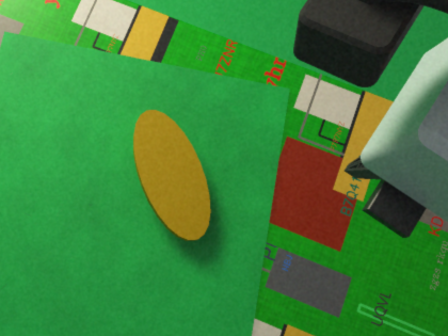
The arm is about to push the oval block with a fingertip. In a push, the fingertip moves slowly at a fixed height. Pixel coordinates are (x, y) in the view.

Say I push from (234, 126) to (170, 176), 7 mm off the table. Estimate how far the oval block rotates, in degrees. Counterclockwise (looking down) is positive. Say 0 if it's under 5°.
0
